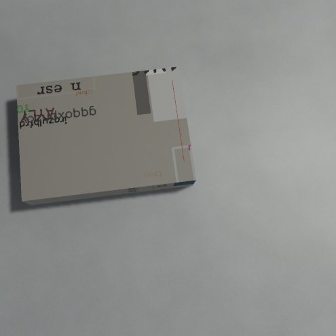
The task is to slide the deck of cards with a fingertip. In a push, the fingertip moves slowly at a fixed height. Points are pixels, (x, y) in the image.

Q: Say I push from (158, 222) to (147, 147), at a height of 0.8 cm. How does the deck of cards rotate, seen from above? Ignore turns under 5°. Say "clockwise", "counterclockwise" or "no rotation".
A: counterclockwise
